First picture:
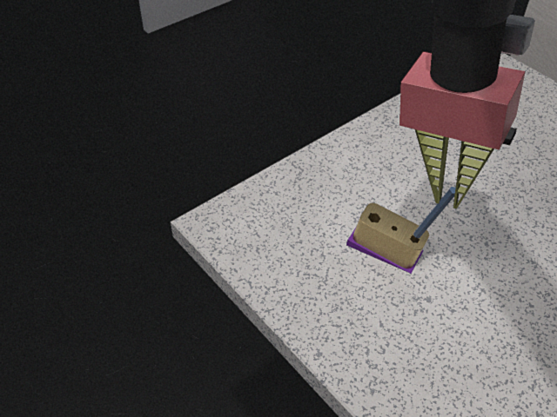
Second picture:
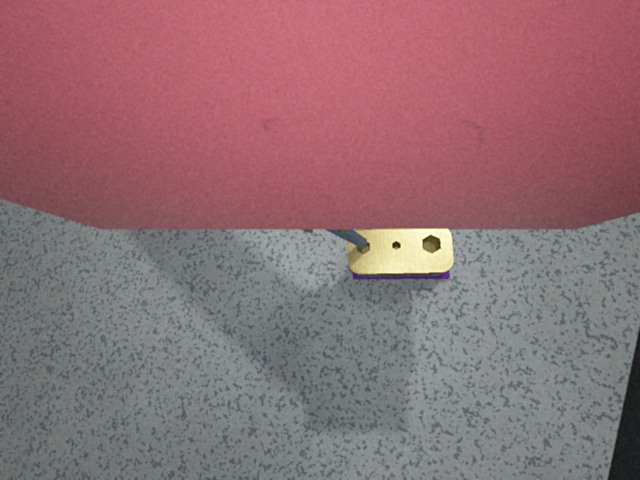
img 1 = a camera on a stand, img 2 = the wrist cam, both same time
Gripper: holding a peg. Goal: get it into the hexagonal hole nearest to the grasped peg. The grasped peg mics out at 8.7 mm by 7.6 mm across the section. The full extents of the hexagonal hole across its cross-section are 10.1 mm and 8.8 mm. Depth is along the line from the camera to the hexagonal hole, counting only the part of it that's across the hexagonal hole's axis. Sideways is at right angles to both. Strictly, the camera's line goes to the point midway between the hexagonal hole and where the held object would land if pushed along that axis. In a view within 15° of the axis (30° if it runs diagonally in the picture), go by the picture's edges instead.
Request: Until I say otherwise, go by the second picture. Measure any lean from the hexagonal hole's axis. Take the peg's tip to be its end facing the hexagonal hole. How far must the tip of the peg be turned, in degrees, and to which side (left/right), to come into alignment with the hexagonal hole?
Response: 8 degrees, left
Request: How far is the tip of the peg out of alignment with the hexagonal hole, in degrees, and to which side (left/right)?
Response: 8 degrees, right
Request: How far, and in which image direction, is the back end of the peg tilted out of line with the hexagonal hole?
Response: 8° to the left
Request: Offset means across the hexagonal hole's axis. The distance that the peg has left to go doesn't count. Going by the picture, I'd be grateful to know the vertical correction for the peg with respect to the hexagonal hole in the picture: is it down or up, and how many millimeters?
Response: Down, 2 mm
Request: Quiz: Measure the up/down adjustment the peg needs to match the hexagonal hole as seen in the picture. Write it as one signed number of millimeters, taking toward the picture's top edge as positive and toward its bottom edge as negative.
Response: -2 mm
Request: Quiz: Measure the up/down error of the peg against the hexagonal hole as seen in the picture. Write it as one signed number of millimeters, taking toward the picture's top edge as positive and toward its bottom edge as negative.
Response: +2 mm
